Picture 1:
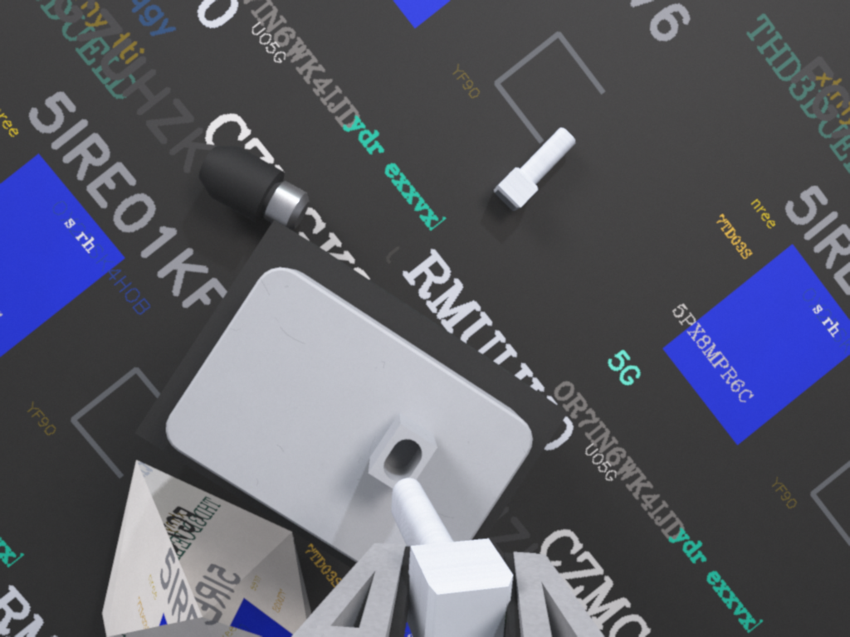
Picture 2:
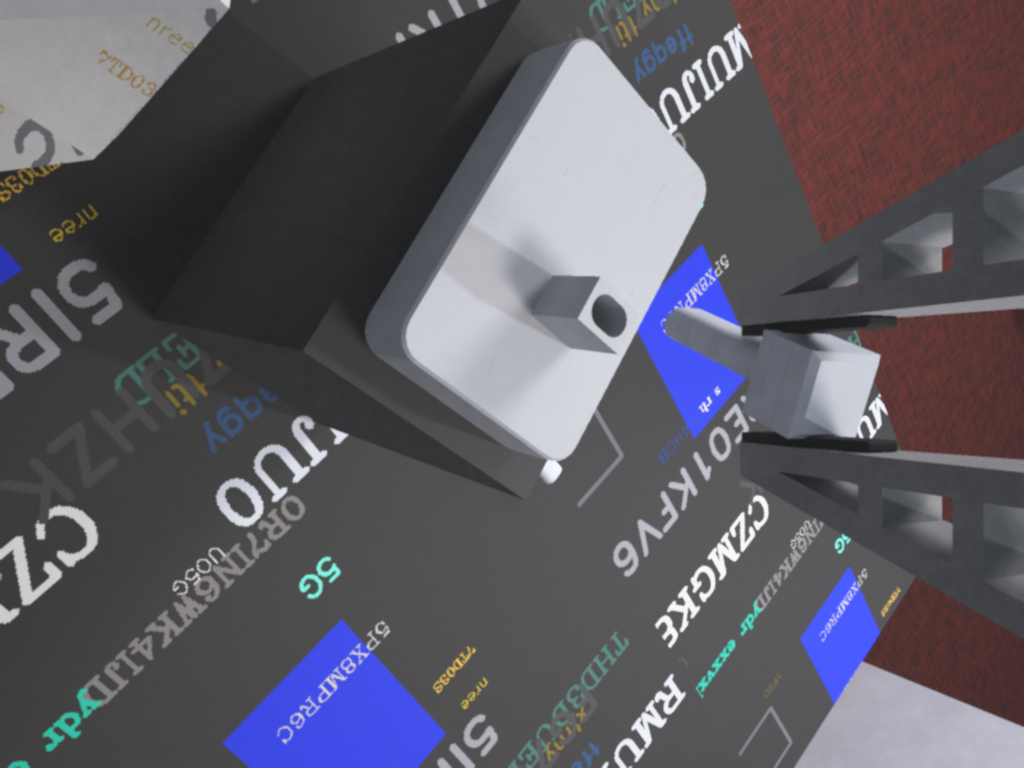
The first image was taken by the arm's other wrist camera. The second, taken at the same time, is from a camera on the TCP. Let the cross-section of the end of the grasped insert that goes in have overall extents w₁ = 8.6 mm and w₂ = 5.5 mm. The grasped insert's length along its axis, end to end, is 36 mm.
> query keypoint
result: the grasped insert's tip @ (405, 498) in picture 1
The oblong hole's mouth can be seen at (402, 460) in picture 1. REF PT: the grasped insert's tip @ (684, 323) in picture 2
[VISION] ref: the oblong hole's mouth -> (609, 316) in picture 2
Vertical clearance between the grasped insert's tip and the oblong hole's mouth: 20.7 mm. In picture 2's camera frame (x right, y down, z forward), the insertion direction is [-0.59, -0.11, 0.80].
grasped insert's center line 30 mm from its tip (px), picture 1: (456, 597)
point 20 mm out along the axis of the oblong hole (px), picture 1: (405, 486)
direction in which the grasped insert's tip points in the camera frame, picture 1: [-0.27, -0.24, 0.93]
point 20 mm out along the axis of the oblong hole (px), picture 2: (689, 322)
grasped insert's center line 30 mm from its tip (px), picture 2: (808, 383)
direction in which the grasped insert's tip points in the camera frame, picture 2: [-0.40, -0.34, 0.85]
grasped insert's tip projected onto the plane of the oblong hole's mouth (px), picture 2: (601, 316)
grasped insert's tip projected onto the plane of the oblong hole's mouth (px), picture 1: (403, 469)
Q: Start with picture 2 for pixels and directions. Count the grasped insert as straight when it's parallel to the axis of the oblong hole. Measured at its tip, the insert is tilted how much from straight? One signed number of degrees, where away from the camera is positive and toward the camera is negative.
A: +11°
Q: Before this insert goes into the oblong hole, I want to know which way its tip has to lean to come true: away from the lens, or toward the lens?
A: Toward the lens
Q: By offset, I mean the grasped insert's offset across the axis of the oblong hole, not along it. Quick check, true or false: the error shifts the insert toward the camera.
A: True
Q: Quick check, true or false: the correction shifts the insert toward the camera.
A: False
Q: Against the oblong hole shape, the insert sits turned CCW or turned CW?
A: CCW
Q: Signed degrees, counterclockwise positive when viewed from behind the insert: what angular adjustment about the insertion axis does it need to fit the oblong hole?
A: -31
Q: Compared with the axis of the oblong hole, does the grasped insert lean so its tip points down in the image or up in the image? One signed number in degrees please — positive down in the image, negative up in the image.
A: -13
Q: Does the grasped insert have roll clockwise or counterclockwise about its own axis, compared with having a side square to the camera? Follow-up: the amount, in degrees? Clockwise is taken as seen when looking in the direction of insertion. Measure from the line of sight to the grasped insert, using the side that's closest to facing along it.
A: counterclockwise, 17 deg
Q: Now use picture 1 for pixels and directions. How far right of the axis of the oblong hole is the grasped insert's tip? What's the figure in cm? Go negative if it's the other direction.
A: 0.0
